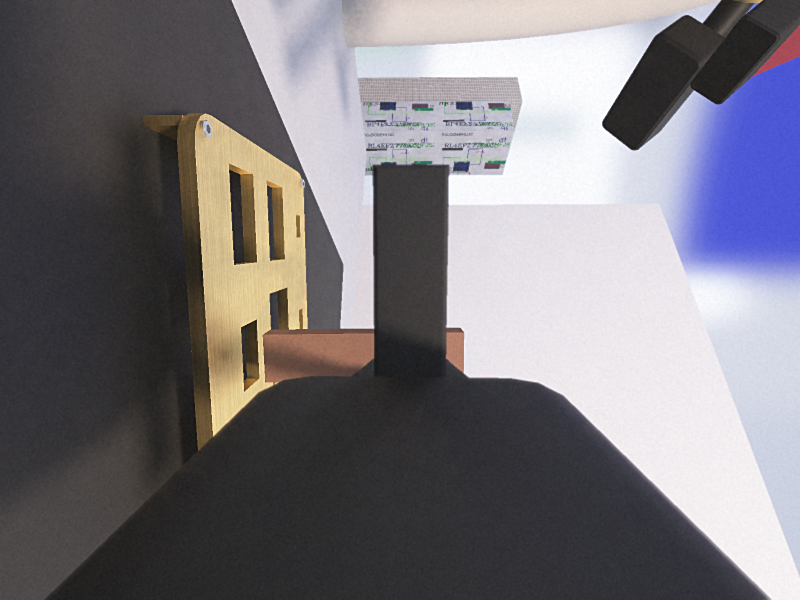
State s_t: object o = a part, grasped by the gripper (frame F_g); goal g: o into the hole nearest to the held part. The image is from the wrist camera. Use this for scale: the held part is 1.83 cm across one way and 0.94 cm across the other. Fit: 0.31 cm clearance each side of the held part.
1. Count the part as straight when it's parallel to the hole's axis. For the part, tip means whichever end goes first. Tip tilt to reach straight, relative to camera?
2° away from the camera.
